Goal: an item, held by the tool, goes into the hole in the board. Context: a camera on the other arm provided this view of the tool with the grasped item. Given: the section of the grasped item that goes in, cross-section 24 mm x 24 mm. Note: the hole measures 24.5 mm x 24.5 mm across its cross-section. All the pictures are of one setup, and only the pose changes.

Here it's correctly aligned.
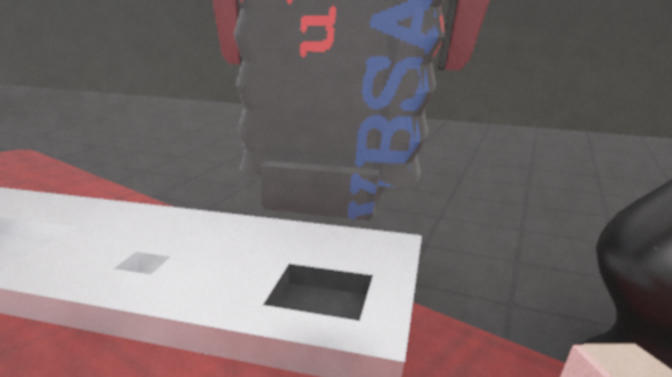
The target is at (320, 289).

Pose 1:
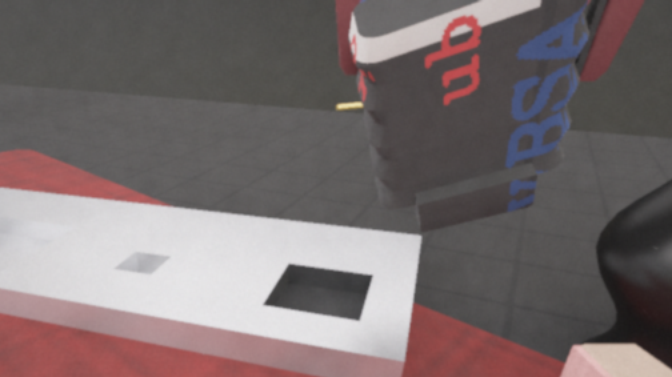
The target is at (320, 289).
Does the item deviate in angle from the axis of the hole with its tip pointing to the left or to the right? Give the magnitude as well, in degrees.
right, 13°
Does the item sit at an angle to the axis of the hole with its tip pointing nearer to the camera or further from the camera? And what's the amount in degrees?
further, 25°
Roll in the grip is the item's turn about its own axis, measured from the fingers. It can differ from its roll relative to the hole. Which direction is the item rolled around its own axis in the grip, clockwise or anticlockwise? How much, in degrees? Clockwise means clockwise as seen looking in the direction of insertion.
anticlockwise, 15°
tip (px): (462, 188)
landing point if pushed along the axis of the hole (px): (441, 276)

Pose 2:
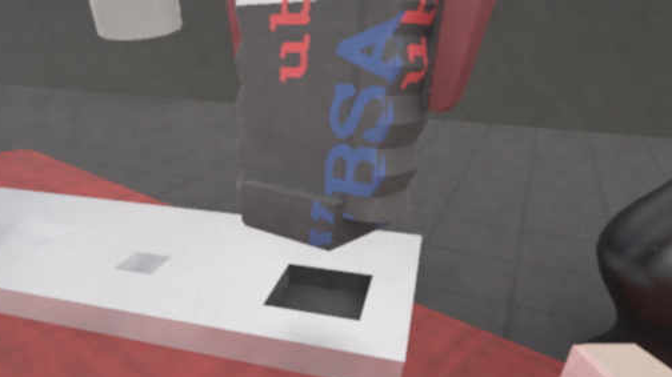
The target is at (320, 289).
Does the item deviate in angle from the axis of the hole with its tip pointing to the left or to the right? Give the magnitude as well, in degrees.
left, 1°
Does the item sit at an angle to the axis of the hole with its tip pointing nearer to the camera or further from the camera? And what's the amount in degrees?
nearer, 5°
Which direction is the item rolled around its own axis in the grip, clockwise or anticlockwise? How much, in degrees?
0°
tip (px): (316, 226)
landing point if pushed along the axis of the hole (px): (312, 301)

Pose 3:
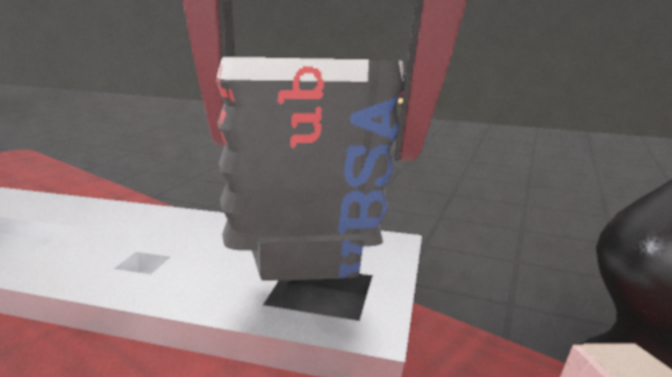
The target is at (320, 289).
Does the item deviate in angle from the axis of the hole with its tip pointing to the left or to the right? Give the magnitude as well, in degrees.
left, 1°
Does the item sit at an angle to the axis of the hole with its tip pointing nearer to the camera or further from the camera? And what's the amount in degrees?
nearer, 5°
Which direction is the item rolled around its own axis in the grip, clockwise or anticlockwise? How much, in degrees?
anticlockwise, 26°
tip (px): (300, 261)
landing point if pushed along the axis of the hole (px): (299, 286)

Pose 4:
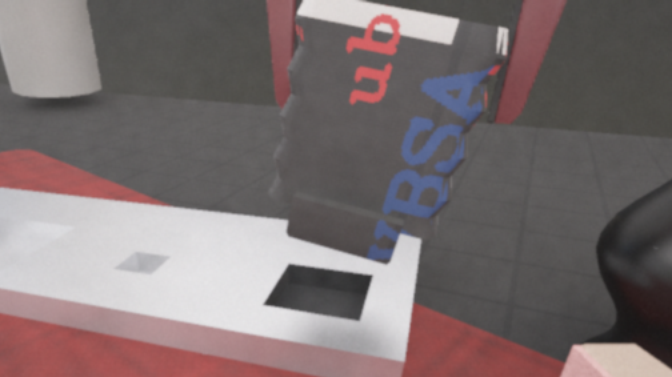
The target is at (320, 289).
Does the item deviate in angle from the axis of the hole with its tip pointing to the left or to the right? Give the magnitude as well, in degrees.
left, 9°
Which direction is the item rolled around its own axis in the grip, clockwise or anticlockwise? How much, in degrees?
anticlockwise, 10°
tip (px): (345, 233)
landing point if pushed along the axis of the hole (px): (340, 290)

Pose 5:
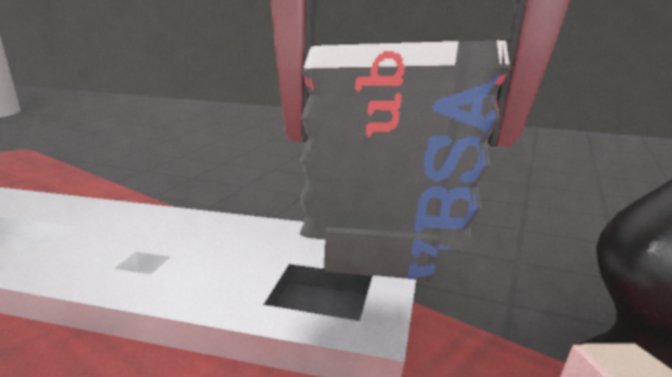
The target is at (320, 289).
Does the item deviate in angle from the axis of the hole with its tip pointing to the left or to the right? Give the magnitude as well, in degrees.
right, 1°
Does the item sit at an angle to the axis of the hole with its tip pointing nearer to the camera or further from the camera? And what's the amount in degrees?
nearer, 7°
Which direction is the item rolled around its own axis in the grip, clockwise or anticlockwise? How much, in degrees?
anticlockwise, 1°
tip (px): (380, 260)
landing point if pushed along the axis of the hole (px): (375, 294)

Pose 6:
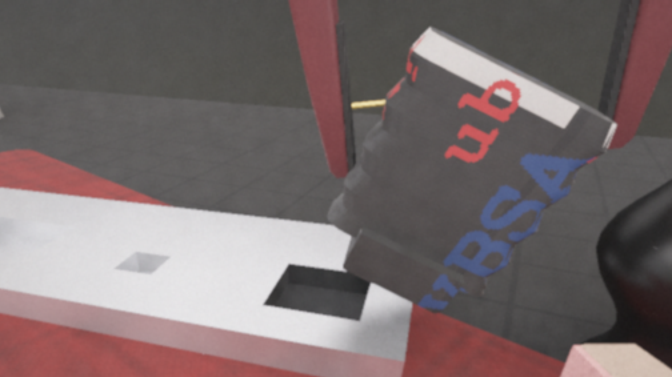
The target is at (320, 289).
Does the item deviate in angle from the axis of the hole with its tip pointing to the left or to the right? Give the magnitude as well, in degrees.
left, 22°
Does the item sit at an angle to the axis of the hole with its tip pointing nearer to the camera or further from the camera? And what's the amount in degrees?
further, 3°
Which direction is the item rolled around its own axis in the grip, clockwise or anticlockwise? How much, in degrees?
clockwise, 1°
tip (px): (391, 267)
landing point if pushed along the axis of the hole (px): (386, 300)

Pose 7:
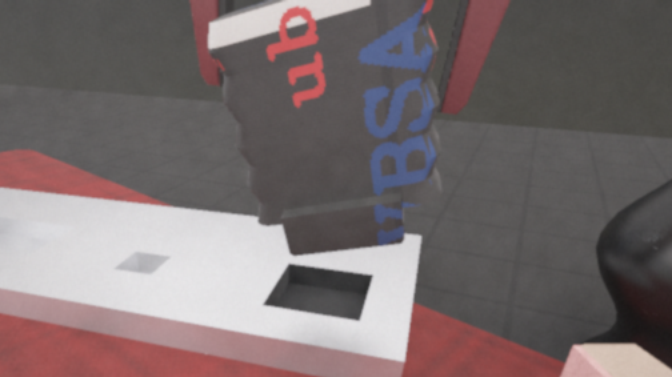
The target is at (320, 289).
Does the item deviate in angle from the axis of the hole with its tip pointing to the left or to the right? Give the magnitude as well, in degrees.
right, 13°
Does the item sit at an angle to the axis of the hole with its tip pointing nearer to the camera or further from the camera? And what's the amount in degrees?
further, 5°
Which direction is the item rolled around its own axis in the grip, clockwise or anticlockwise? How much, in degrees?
anticlockwise, 6°
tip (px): (350, 225)
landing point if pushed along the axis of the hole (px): (342, 299)
